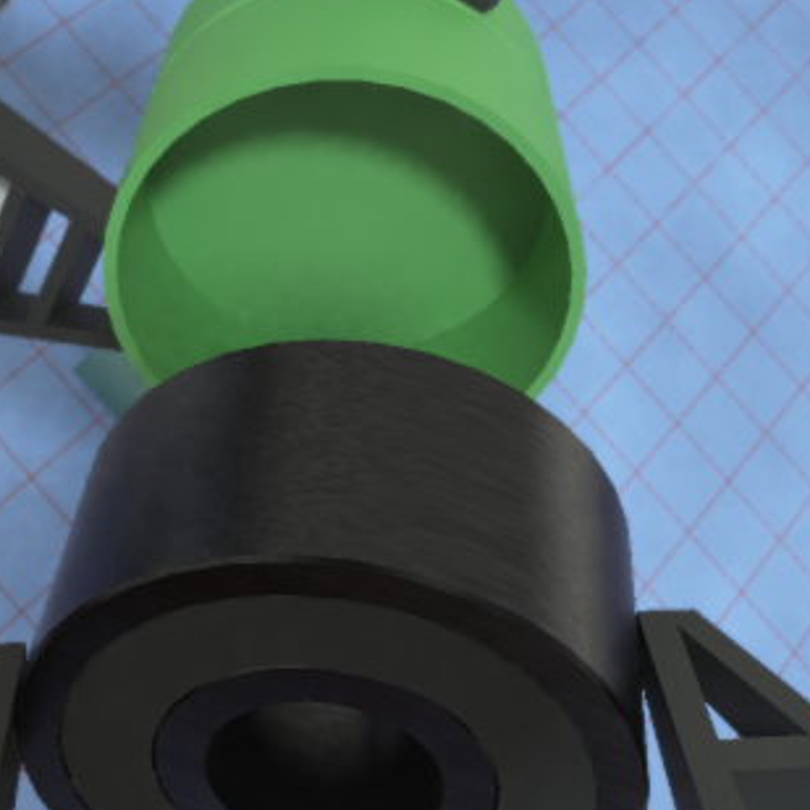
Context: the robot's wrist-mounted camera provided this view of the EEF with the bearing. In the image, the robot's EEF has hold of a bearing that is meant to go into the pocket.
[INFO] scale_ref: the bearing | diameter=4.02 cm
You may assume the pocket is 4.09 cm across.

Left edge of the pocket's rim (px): (116, 275)
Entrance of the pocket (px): (341, 286)
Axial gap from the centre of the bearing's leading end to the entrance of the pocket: 30 mm
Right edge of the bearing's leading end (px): (628, 580)
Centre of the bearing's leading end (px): (351, 550)
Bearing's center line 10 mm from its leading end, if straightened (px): (347, 653)
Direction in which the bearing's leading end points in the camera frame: [0.13, -0.55, 0.82]
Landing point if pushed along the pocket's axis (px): (359, 323)
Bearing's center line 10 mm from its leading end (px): (337, 661)

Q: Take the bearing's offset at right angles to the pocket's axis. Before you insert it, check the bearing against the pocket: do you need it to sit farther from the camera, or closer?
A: Closer

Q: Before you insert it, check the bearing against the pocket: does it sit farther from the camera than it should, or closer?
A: Farther

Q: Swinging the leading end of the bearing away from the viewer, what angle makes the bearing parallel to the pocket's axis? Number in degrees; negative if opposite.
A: 6

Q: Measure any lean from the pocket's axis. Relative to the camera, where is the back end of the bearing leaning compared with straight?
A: Away from the camera

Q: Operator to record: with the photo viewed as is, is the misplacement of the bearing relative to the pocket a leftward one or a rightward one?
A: Rightward

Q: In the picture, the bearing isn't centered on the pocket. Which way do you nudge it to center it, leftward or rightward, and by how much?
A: Leftward, 2 mm

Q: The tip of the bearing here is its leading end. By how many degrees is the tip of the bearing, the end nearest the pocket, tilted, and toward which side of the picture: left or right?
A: 4° to the right

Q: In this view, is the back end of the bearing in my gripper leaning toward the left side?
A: Yes
